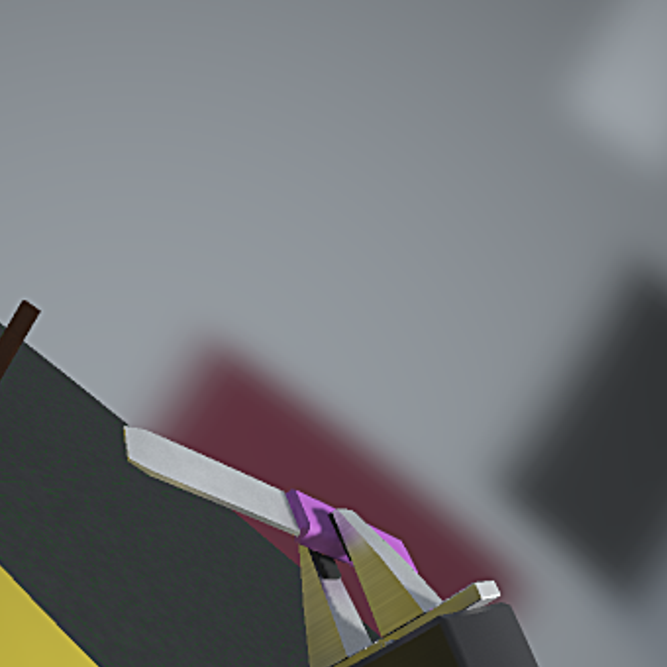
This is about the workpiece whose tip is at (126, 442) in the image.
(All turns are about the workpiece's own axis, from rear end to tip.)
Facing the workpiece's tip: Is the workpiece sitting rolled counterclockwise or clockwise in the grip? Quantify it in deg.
Counterclockwise, 10°

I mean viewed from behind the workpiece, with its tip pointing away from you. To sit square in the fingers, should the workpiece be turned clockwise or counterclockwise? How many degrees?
Counterclockwise, 10°

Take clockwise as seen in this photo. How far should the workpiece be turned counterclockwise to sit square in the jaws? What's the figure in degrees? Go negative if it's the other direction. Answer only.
-10
